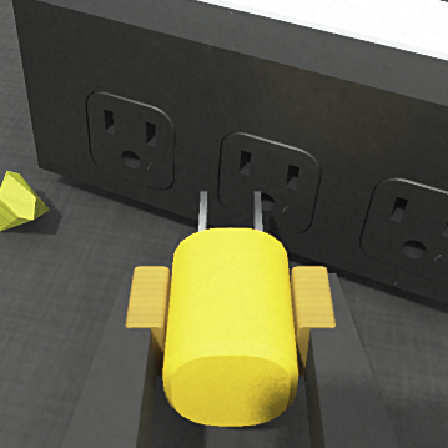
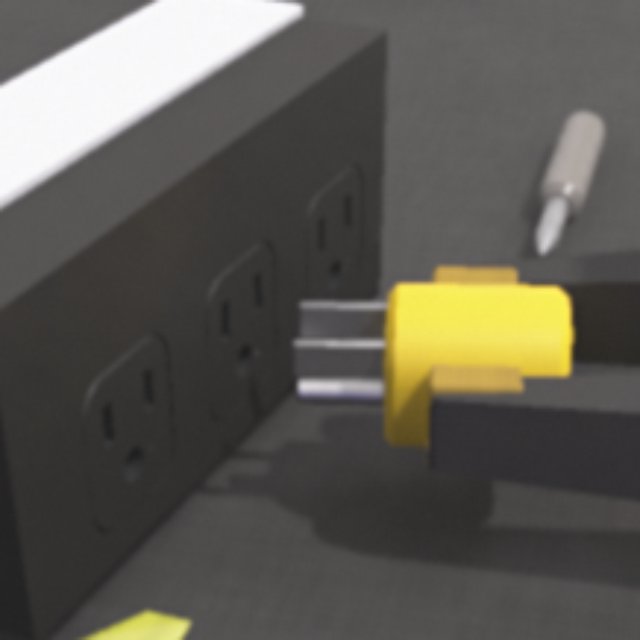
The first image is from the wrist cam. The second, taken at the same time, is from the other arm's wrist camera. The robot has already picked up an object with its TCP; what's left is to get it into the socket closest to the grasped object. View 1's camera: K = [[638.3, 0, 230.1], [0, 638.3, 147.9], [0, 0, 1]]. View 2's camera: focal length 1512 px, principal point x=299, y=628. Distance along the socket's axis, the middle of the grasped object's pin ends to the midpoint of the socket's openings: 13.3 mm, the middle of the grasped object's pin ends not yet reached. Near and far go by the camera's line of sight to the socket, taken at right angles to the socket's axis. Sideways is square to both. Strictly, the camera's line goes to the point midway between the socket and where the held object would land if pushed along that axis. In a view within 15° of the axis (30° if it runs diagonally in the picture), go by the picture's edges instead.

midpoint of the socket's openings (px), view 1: x=266, y=185
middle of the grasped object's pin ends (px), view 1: x=230, y=215
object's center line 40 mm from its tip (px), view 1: x=230, y=358
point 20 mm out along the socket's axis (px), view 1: x=238, y=236
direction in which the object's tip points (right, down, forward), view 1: [0.00, -0.62, 0.79]
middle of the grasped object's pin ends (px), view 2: x=296, y=363
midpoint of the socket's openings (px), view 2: x=243, y=332
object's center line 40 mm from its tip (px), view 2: x=521, y=368
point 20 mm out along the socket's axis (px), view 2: x=341, y=354
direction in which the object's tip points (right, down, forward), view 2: [-1.00, -0.04, 0.07]
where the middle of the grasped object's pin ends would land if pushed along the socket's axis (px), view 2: x=231, y=347
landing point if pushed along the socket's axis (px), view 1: x=249, y=182
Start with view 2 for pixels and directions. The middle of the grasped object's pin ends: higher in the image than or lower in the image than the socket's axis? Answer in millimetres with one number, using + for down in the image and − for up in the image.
3.3
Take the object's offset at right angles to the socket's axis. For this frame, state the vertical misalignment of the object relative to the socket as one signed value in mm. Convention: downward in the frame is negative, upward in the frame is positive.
-3.3 mm
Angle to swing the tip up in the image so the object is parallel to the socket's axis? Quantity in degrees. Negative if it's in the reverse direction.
12
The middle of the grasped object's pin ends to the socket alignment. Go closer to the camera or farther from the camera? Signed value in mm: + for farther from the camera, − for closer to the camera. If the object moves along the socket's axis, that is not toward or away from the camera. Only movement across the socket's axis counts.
3.4
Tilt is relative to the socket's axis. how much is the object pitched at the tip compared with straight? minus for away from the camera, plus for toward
+18°
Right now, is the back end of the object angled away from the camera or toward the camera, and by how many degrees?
Away from the camera, 18 degrees
